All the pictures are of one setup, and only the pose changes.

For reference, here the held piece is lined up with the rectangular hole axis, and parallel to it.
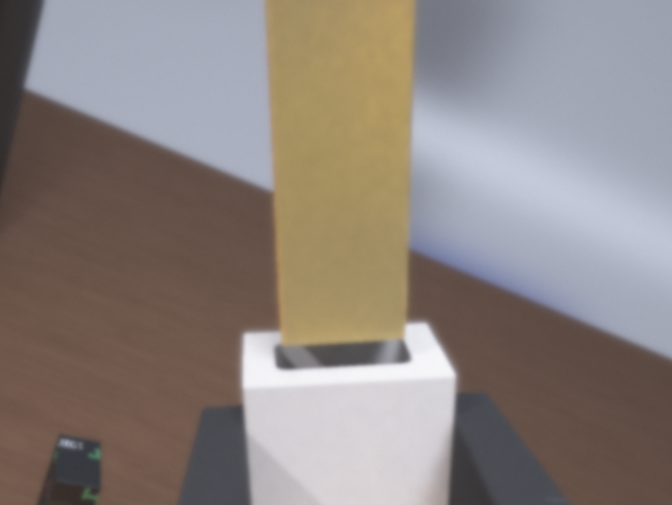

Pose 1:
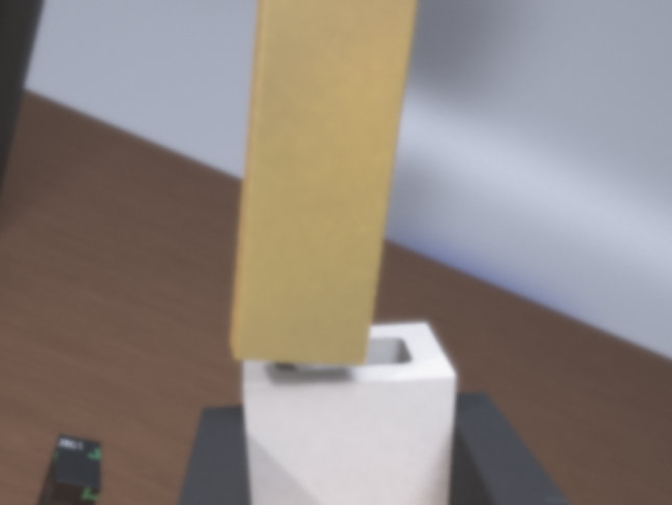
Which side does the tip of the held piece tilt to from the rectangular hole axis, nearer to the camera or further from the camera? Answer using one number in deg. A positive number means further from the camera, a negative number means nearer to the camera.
-6.4
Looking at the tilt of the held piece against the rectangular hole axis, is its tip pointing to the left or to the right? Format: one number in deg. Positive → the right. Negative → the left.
-7.8
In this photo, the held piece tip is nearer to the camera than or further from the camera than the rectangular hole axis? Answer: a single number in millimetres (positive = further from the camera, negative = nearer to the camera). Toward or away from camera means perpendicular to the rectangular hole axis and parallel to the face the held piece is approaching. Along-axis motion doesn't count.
-6.1
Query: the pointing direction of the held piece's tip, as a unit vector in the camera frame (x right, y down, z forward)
[-0.08, 0.93, 0.35]

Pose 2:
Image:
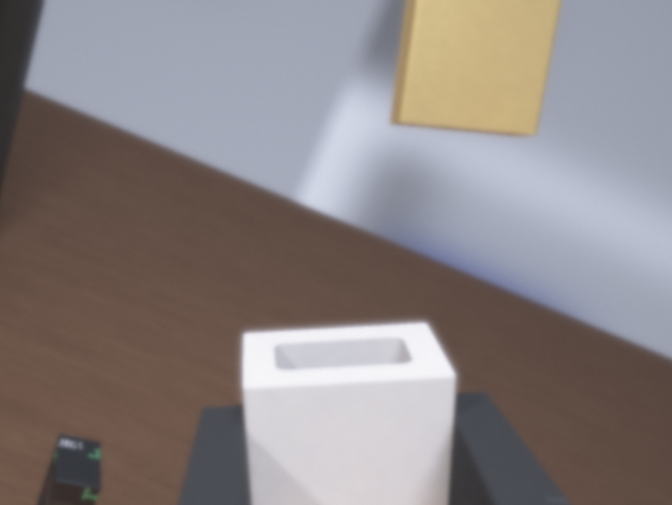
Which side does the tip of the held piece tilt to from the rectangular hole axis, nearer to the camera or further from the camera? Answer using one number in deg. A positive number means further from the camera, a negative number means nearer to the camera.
-11.7
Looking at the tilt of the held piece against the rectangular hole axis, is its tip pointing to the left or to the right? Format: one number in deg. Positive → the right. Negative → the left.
-6.9
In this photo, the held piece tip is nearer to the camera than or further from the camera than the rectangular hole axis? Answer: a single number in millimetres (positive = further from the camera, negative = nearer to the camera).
2.3
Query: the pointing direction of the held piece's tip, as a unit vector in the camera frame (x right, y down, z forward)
[-0.09, 0.96, 0.27]

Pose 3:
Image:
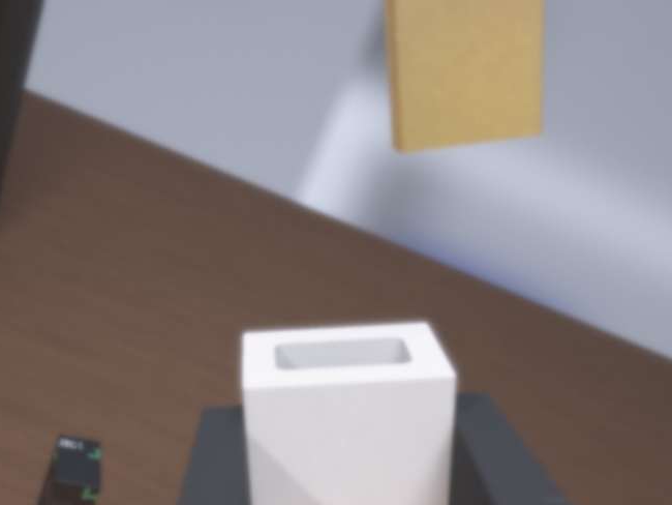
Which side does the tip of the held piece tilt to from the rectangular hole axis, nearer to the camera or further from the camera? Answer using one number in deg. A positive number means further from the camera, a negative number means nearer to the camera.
-3.4
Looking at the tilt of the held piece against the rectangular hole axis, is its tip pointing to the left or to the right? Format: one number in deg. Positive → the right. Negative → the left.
4.3
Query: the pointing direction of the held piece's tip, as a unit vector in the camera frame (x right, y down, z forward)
[0.13, 0.92, 0.37]

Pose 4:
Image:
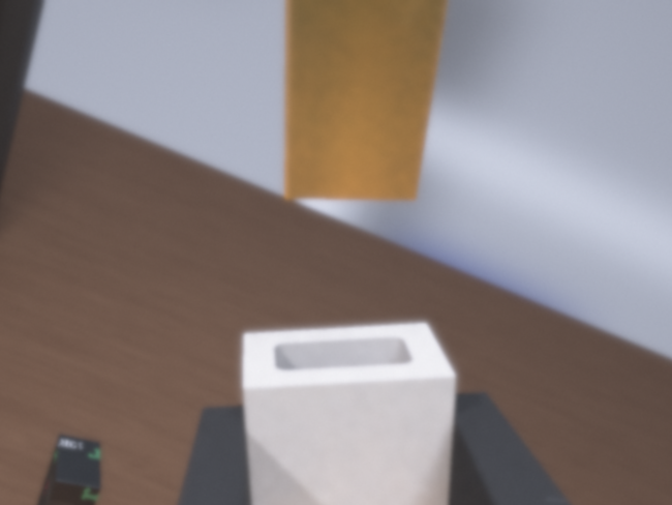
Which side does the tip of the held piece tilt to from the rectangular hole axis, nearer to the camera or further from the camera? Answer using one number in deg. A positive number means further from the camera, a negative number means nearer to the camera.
21.6
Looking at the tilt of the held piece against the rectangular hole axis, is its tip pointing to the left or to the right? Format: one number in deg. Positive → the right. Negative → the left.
-4.0
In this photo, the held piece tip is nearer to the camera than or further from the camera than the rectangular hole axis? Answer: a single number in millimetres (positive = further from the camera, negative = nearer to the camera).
1.4
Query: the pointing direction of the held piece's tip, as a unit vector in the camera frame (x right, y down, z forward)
[0.04, 0.67, 0.74]

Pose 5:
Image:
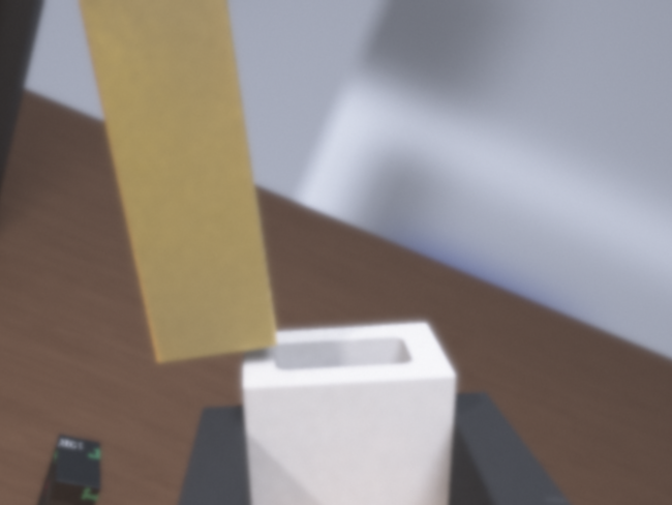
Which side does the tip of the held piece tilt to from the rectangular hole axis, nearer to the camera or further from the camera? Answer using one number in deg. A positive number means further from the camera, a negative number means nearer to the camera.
-1.9
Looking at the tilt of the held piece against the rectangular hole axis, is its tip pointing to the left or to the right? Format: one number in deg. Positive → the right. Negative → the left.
5.1
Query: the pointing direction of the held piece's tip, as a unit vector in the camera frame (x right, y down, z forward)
[0.15, 0.90, 0.40]

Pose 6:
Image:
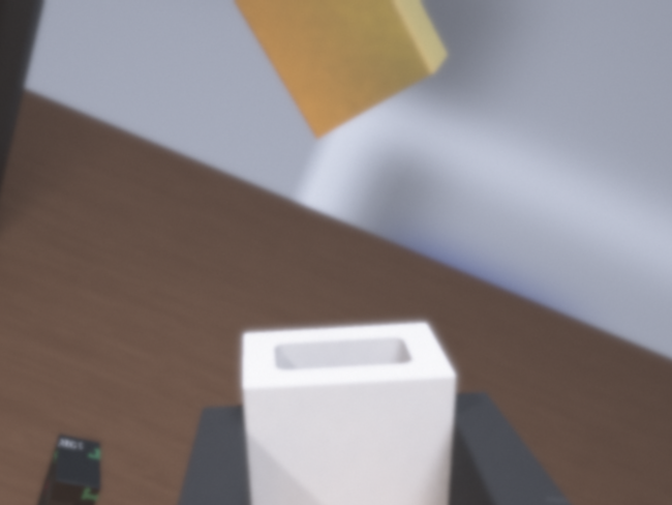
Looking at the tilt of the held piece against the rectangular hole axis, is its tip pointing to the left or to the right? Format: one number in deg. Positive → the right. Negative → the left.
29.9
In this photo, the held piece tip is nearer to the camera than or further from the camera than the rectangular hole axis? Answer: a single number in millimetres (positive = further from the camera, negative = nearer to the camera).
0.5
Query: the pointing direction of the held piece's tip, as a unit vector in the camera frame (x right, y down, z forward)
[0.55, 0.77, 0.32]
